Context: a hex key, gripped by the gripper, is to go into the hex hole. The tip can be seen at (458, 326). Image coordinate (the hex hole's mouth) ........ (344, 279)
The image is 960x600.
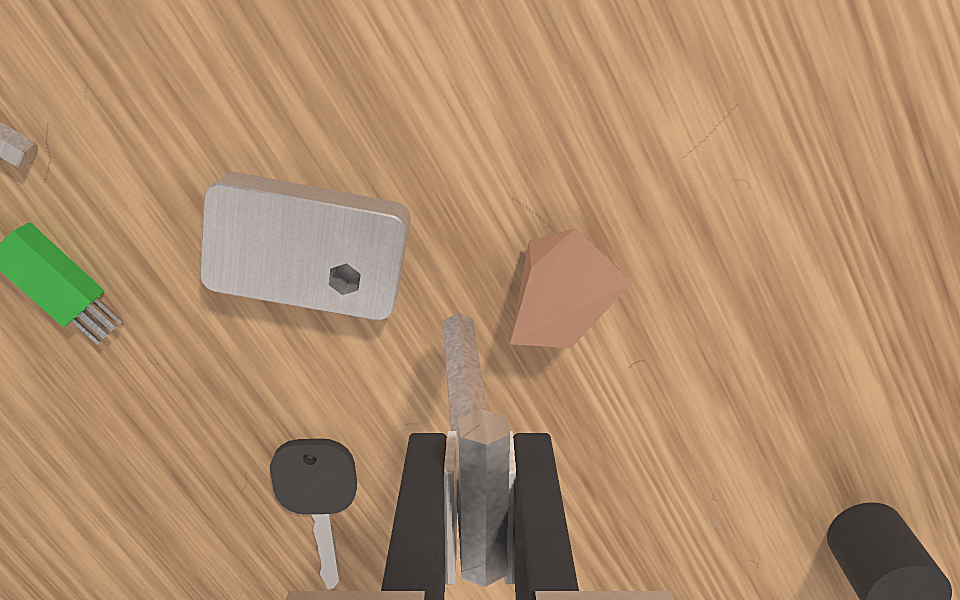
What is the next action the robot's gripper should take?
Tilt the hex key's back end 7° to the left and 4° toward the viewer, pivoting on its tip. Turn it 11° clockwise, as seen from its back end. Shift the hex key 30 mm to the left. Then slide it straight in.

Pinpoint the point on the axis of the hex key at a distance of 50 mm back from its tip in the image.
(473, 459)

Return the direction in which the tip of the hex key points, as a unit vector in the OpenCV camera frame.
[-0.08, -0.48, 0.87]

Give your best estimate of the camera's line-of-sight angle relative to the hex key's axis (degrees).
31°

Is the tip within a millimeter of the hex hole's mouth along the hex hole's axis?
No

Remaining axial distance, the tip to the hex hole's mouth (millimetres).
8 mm

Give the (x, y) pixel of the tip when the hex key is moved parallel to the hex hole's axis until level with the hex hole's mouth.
(459, 312)

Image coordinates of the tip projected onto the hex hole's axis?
(338, 291)
